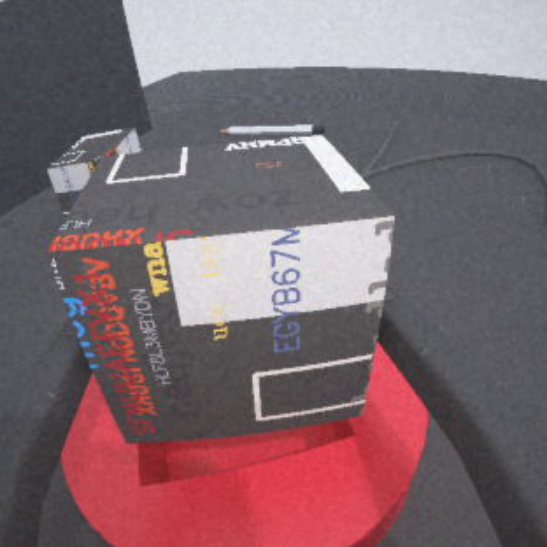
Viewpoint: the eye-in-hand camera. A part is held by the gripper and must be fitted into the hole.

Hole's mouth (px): (232, 400)
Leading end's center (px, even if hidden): (236, 369)
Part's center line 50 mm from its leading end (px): (218, 208)
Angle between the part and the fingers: 90 deg
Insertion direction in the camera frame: [0.15, 0.86, 0.48]
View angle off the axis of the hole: 36 deg
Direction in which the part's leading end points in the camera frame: [0.05, 0.89, 0.44]
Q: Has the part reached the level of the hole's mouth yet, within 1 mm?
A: No
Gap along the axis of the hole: 1.23 cm
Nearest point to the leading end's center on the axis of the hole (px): (223, 375)
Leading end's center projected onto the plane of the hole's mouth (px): (244, 394)
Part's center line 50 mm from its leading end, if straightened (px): (192, 216)
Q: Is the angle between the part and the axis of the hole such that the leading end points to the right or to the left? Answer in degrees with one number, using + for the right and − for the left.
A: -6
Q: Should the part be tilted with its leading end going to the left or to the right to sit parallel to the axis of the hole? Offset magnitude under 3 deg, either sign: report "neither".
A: Right
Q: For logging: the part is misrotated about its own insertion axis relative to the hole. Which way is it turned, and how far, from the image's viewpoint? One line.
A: clockwise 5 degrees
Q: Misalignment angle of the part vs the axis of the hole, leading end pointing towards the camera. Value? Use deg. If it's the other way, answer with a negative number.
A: 1
